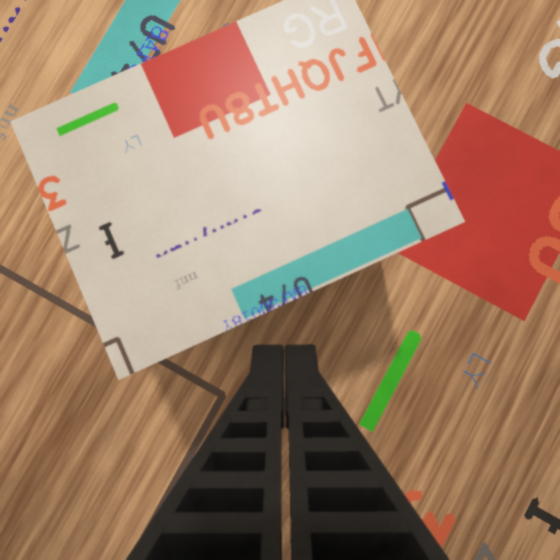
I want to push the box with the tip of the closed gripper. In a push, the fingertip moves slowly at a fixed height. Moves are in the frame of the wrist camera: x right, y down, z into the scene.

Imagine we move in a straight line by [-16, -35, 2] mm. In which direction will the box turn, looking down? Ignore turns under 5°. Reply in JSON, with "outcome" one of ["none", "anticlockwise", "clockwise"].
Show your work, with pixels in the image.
The push goes from [284, 353] to [229, 233].
In the image, it goes mostly up.
The center of mass is at [248, 209]. Projected to the push's height, it's at [240, 186].
The push's line passes left of the center of mass.
Pushing up, left of the center of mass, turns it clockwise.
Answer: {"outcome": "clockwise"}
